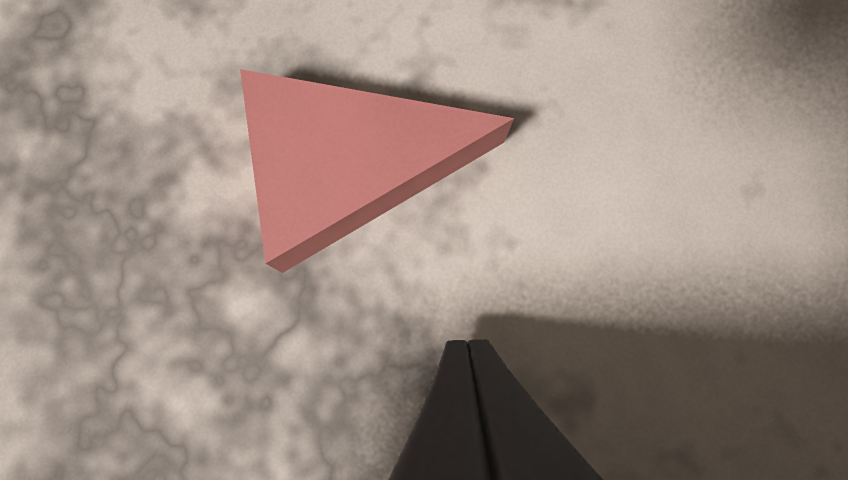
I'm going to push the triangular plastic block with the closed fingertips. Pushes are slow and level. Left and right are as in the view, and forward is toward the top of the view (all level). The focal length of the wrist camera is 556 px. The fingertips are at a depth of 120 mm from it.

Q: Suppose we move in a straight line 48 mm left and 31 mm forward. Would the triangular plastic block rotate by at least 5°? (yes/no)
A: yes

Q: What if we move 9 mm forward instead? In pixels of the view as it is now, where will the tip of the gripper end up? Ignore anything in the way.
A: [466, 311]
